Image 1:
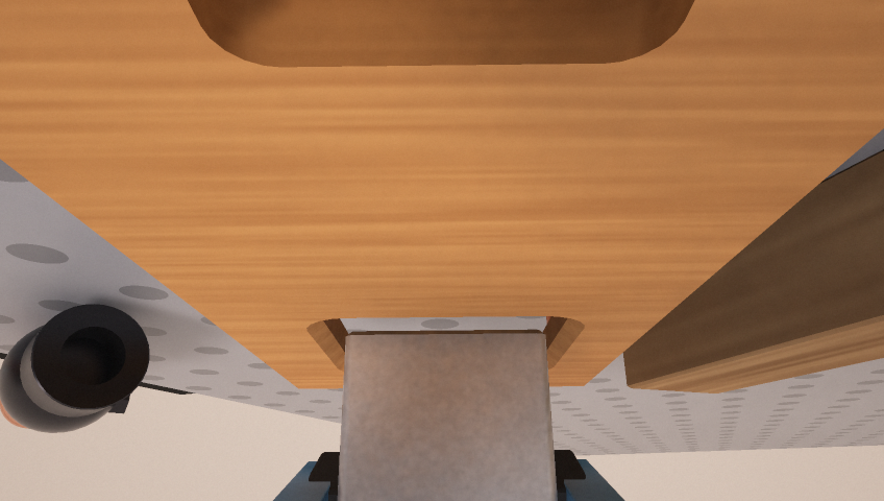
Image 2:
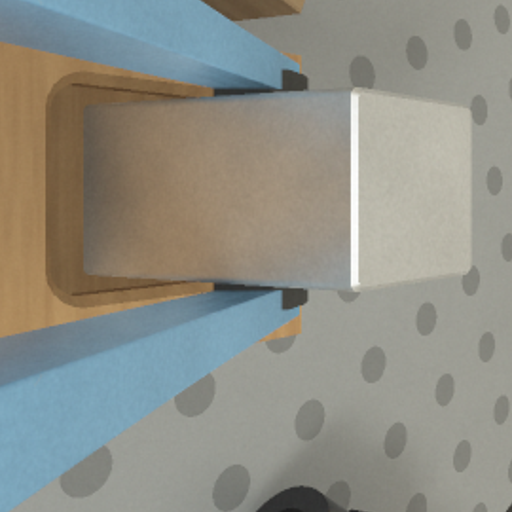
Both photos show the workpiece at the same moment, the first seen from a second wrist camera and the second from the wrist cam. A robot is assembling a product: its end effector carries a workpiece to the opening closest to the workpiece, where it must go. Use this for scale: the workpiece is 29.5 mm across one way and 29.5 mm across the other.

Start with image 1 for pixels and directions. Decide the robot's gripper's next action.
It's lined up and straight, so push it straight in.
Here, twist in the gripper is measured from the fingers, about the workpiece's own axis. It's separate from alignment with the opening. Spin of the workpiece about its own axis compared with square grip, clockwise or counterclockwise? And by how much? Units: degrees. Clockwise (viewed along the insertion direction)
0 degrees
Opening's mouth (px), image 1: (445, 351)
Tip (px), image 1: (445, 351)
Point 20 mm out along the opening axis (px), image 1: (447, 477)
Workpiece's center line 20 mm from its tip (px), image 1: (447, 479)
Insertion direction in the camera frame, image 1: [-0.01, -0.93, 0.38]
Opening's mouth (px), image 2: (158, 189)
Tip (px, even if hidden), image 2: (159, 189)
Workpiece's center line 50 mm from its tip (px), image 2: (369, 189)
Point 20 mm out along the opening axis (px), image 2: (235, 189)
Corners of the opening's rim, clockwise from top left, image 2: (57, 79), (239, 100), (239, 278), (57, 299)
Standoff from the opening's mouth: 0 mm
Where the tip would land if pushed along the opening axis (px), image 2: (158, 189)
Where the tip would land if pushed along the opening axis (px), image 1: (445, 351)
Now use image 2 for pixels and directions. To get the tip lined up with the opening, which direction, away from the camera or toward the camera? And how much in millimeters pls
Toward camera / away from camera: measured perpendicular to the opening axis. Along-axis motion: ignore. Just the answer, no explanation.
0 mm
